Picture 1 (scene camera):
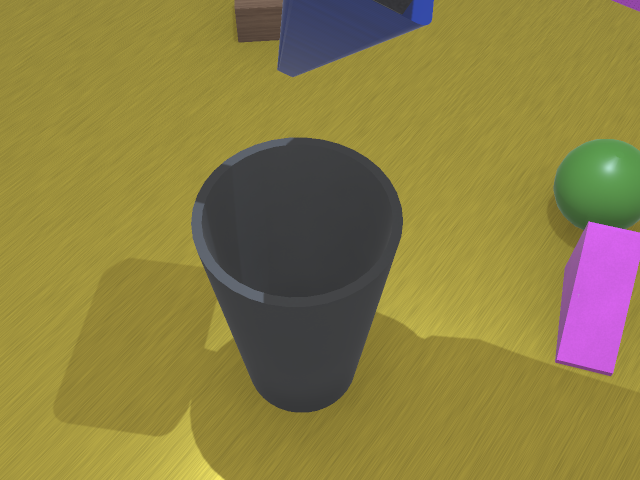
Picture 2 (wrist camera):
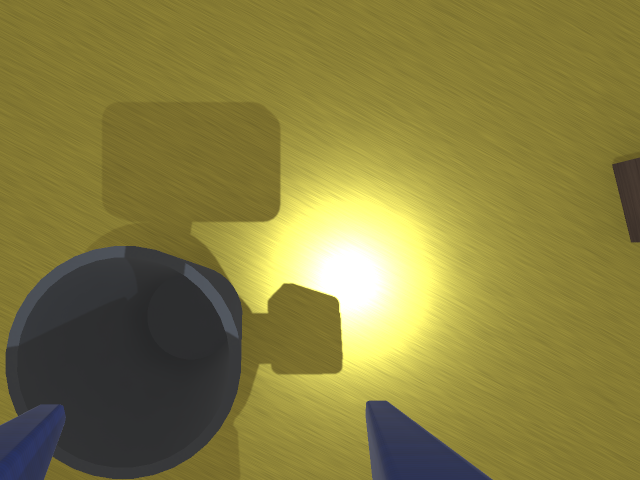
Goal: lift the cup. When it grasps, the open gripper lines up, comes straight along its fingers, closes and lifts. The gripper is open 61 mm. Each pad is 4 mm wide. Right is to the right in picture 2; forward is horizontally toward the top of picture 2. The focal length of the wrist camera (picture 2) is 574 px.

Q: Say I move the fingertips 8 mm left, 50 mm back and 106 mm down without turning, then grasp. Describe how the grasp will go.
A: The fingers miss it, and close on air.

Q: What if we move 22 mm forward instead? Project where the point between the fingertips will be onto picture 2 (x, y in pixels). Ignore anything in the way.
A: (216, 301)

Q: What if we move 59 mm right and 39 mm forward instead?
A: (504, 216)
